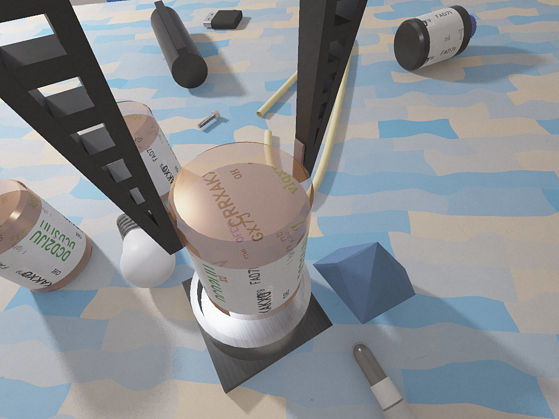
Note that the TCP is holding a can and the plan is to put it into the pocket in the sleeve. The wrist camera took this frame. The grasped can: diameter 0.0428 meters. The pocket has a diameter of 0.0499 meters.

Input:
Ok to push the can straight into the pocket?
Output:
Yes. It's lined up and straight, so slide it straight in.
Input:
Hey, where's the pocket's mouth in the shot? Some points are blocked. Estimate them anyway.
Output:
(251, 283)
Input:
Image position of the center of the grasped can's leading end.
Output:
(252, 272)
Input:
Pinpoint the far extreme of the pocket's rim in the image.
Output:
(244, 239)
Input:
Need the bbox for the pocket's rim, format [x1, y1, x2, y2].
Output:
[197, 238, 304, 339]
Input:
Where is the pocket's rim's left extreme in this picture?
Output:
(197, 292)
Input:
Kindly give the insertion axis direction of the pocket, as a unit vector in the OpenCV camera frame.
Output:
[0.00, 0.62, 0.79]
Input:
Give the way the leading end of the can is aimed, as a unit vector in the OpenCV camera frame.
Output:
[0.00, 0.62, 0.79]
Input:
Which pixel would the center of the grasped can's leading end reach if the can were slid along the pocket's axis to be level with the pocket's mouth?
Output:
(254, 282)
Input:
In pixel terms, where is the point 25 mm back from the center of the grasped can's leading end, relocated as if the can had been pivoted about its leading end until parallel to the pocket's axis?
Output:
(248, 242)
